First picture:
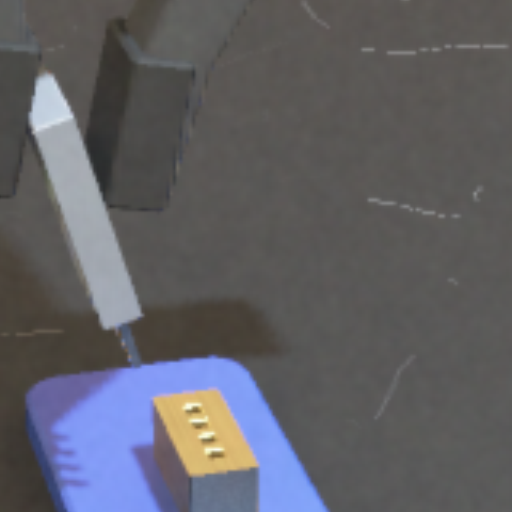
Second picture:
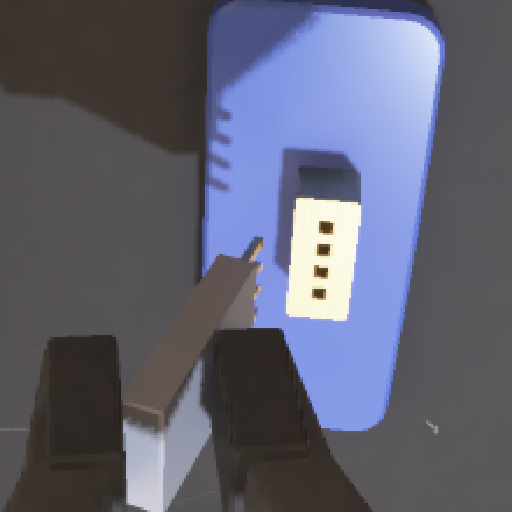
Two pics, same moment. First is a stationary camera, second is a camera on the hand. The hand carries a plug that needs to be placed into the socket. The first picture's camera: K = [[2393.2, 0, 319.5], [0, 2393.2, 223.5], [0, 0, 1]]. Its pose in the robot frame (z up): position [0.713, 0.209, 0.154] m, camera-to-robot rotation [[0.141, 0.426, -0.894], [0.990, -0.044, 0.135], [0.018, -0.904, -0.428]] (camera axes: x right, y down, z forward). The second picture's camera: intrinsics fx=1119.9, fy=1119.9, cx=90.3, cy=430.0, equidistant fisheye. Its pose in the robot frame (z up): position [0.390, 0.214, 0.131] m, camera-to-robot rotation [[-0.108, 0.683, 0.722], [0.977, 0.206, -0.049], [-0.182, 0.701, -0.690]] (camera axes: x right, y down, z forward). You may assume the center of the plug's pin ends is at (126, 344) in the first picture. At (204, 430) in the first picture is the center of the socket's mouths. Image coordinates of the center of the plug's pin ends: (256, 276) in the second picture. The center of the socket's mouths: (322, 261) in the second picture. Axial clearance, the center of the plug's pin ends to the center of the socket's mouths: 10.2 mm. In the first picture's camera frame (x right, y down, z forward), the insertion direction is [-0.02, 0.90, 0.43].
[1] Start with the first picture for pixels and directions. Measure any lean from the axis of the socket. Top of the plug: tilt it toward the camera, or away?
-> Away
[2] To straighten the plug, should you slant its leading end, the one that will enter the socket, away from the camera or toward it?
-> toward
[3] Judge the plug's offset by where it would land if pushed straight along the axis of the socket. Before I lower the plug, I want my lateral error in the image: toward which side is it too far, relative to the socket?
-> The left.
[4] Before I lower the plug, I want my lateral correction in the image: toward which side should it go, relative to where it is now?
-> The right.
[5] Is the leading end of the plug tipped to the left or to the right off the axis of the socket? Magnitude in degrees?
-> 16° right
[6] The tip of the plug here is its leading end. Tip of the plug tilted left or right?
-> Right
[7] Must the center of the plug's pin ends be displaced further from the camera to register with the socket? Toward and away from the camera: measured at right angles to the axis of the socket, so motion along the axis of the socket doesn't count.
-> No
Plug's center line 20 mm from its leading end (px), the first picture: (75, 197)
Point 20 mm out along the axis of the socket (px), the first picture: (203, 276)
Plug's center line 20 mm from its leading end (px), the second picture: (192, 380)
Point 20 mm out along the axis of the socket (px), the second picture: (317, 363)
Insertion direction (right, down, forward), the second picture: [0.18, -0.70, 0.69]
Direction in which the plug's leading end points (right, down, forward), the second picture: [0.45, -0.65, 0.62]
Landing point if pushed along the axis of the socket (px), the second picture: (262, 228)
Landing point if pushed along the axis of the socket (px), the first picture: (128, 421)
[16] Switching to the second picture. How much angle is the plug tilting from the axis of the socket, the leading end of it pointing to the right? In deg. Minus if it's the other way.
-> +16
